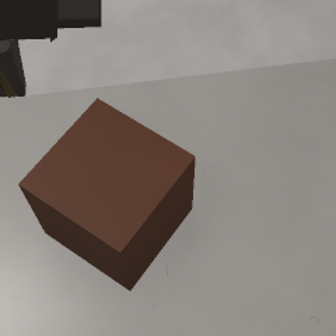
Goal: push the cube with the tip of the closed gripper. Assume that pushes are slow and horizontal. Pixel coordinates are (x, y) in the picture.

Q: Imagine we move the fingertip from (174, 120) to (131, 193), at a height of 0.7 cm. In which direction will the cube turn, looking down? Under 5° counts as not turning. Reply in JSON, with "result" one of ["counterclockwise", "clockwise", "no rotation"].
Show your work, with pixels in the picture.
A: In the picture, it goes mostly down.
The center of mass is at (114, 197). Projected to the push's height, it's at (118, 215).
The push's line passes through the center of mass.
Pushing down, through the center of mass, slides it with almost no turn.
Answer: {"result": "no rotation"}
